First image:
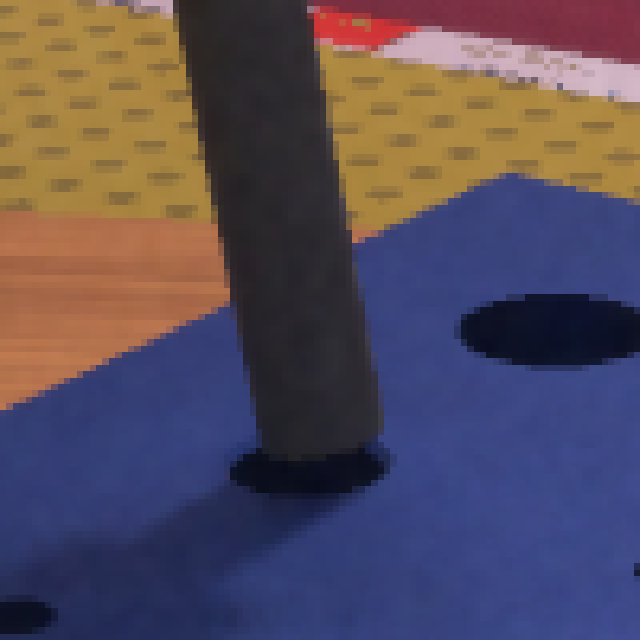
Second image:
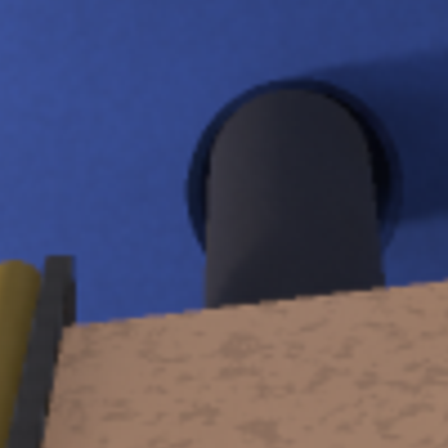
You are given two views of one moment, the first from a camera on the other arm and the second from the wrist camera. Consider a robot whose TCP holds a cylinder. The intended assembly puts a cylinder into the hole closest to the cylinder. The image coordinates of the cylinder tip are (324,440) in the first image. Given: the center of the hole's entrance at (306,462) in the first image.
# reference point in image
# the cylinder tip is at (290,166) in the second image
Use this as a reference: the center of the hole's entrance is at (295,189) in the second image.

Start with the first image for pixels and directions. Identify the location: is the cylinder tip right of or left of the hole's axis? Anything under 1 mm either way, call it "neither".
right
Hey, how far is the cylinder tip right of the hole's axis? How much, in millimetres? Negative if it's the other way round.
1.4
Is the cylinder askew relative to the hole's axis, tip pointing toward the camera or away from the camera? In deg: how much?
4° toward
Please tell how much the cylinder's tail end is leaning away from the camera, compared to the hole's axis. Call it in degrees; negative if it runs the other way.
4
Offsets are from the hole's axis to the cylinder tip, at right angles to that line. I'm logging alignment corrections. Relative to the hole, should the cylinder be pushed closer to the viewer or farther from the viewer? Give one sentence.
It should be pushed farther from the viewer.
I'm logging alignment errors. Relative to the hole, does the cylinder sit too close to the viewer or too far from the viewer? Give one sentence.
It sits too close to the viewer.
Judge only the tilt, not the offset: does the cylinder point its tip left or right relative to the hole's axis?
right
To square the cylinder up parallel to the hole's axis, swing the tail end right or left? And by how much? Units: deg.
10° right
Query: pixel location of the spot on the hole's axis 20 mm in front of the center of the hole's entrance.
(303,211)
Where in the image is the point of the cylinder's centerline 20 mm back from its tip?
(275,186)
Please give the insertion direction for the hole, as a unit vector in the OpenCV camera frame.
[0.03, 0.83, 0.56]
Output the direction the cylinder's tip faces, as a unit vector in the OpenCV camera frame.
[0.20, 0.85, 0.50]
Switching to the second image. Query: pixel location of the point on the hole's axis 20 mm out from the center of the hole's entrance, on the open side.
(273,243)
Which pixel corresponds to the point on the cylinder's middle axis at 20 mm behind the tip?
(294,279)
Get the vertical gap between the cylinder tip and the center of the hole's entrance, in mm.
2.2
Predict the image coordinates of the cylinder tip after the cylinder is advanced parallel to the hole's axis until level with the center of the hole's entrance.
(292,161)
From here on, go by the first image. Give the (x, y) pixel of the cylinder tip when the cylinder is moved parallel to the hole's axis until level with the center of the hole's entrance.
(324,467)
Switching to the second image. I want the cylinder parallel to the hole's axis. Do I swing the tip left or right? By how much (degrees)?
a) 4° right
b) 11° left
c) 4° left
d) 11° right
a
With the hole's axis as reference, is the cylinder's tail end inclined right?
yes
